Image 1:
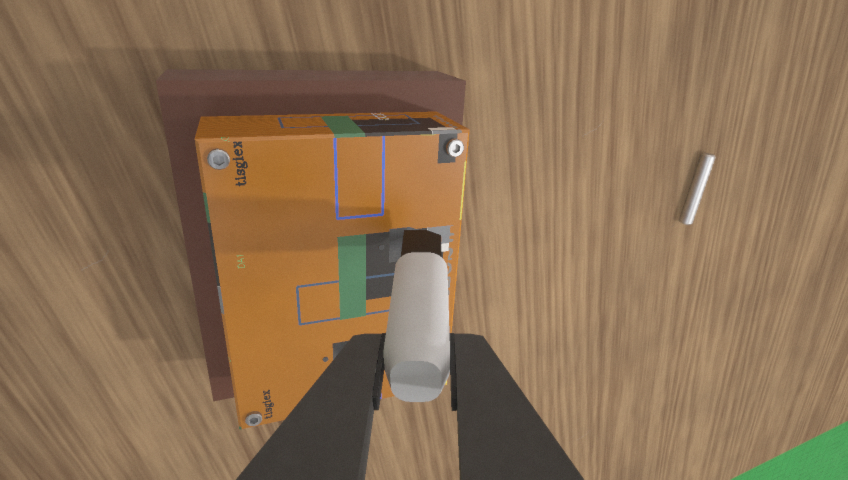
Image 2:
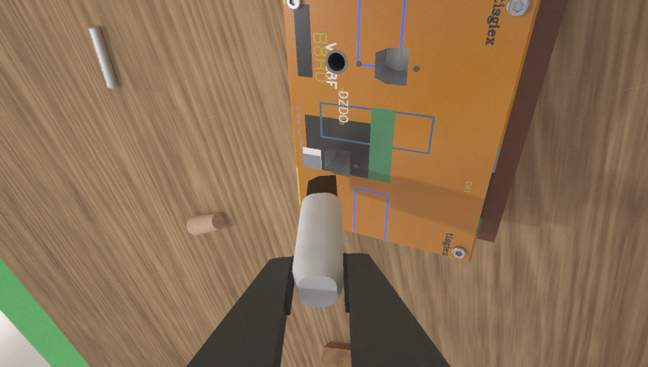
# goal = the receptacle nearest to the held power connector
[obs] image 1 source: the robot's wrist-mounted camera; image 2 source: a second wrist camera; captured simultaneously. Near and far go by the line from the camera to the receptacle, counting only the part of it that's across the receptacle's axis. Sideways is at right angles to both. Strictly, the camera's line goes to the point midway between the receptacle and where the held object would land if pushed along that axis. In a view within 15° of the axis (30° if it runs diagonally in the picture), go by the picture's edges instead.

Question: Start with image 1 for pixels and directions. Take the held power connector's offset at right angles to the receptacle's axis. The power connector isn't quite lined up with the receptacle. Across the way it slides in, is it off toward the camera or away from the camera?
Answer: toward
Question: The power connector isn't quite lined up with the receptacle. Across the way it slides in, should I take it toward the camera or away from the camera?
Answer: away
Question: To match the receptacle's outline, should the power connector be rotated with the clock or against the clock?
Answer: with
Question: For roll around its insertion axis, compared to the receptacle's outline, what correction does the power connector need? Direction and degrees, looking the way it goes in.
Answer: Clockwise 5°
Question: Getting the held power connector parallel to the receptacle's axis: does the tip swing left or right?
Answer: left
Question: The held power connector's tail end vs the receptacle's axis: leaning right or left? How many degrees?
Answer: left, 20 degrees
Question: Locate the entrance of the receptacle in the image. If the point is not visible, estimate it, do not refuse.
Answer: (405, 244)
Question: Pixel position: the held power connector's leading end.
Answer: (422, 246)
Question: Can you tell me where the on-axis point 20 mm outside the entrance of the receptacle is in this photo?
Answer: (425, 271)
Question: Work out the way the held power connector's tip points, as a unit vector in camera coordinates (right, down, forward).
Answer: [0.03, -0.49, 0.87]
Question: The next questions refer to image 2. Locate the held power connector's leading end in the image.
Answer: (323, 188)
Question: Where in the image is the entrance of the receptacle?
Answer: (337, 162)
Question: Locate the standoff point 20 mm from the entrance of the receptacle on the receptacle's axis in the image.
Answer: (319, 186)
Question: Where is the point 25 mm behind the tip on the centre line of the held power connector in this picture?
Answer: (321, 224)
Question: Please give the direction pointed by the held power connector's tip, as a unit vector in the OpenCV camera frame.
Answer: [0.03, -0.49, 0.87]
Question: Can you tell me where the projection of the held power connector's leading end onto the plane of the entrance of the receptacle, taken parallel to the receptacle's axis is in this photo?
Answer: (334, 172)
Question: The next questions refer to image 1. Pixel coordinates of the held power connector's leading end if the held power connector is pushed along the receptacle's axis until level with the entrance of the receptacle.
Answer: (409, 229)
